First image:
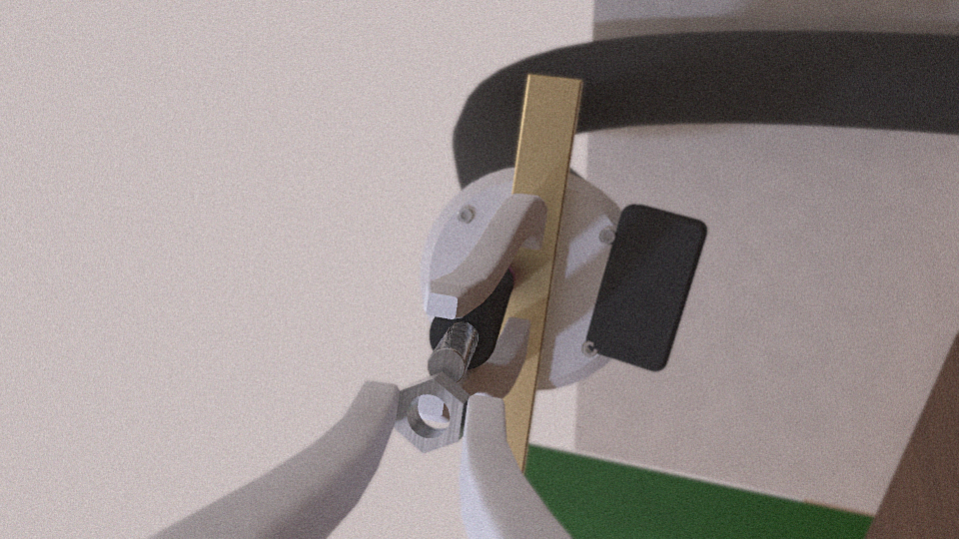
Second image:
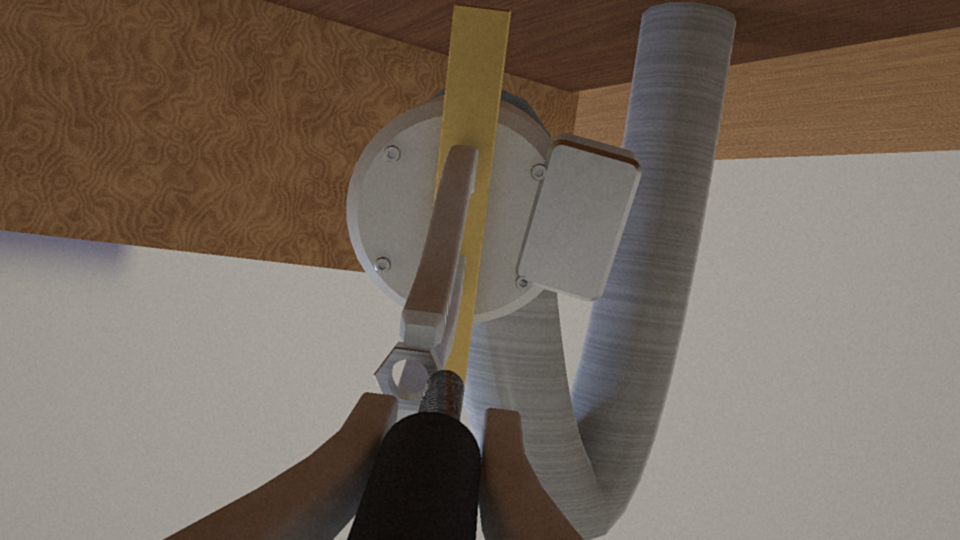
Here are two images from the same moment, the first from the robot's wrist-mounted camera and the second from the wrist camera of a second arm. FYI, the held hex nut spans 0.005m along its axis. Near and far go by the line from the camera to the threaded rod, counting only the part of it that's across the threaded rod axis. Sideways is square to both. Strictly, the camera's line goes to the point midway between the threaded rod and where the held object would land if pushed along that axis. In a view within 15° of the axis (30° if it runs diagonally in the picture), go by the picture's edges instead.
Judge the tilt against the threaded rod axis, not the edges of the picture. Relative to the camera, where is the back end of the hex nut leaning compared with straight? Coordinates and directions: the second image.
Away from the camera
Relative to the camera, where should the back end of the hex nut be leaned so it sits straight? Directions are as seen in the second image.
Toward the camera
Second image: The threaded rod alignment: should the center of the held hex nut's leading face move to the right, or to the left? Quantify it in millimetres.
5.7 mm right
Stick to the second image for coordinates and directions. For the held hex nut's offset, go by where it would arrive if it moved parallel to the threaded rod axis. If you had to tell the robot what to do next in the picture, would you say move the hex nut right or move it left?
I'd say move it right.
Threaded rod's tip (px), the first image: (446, 367)
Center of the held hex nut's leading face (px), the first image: (438, 407)
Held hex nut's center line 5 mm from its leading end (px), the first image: (428, 416)
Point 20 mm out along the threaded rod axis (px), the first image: (426, 404)
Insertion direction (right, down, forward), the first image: [0.08, -0.11, 0.99]
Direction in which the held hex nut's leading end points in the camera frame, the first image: [0.22, -0.08, 0.97]
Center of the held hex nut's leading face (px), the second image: (408, 379)
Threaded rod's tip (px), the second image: (445, 387)
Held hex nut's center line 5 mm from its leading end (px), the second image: (412, 373)
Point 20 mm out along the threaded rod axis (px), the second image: (453, 345)
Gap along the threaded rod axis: 1.7 mm
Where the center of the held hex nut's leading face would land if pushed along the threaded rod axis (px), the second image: (407, 383)
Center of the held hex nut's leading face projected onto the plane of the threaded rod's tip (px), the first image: (439, 404)
